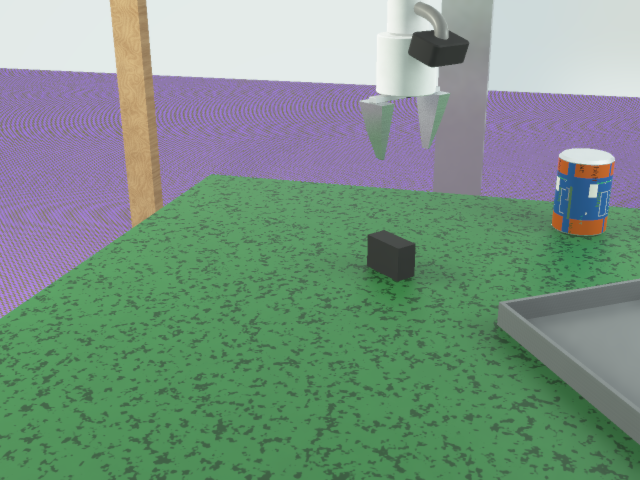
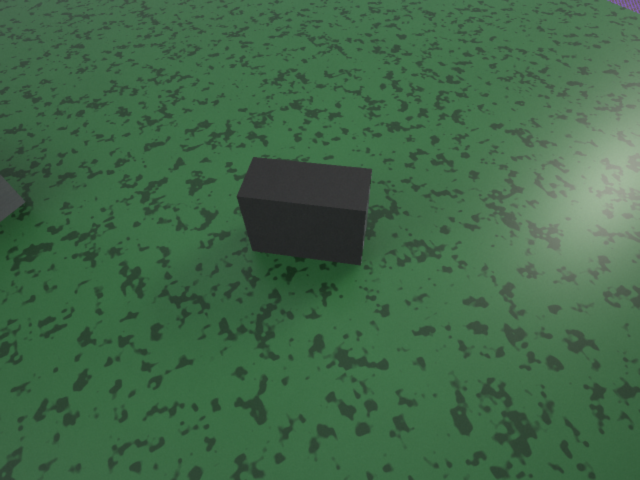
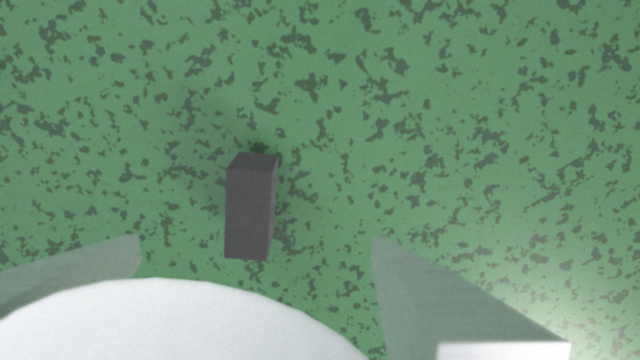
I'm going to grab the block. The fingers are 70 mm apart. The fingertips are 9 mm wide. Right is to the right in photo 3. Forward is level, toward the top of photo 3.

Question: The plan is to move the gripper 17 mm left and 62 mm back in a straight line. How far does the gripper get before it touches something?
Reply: All the way
